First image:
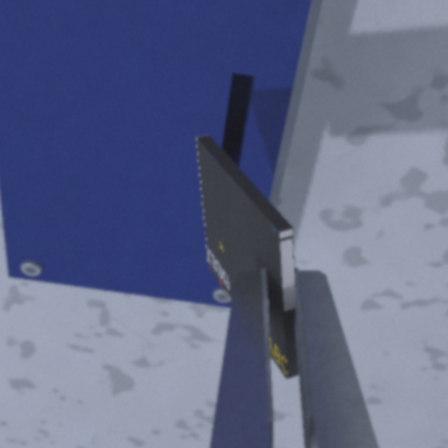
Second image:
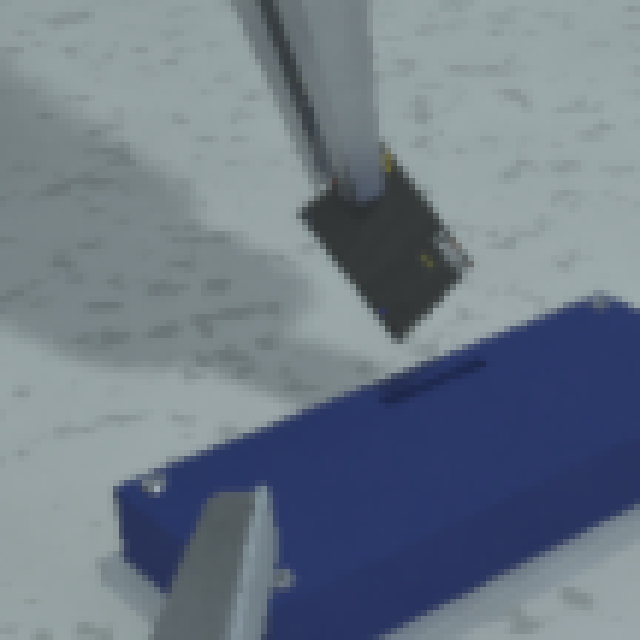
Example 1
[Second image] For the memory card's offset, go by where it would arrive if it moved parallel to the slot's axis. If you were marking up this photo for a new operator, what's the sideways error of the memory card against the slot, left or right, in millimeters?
Right, 1.4 mm
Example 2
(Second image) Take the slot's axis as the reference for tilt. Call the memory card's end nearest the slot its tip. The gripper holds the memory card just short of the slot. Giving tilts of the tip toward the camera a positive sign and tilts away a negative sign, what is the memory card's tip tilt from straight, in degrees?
+7°
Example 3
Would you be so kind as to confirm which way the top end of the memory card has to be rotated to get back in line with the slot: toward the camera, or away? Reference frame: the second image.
Toward
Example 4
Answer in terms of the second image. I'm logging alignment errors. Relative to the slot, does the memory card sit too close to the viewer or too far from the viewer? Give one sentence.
It sits too close to the viewer.
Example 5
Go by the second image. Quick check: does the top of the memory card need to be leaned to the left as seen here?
No.
